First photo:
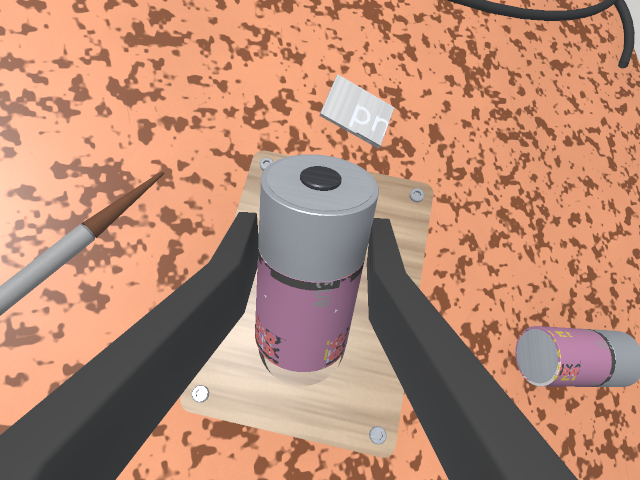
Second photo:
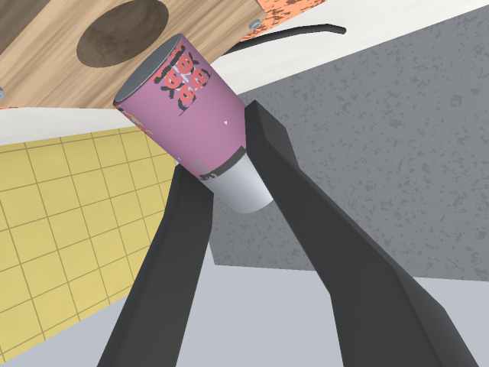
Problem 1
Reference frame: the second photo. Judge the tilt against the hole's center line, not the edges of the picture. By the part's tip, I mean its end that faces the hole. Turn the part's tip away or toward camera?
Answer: away
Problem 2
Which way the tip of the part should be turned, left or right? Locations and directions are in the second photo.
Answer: It should be turned to the right.
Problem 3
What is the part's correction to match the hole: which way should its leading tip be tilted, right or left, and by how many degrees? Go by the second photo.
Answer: Right, 13.5 degrees
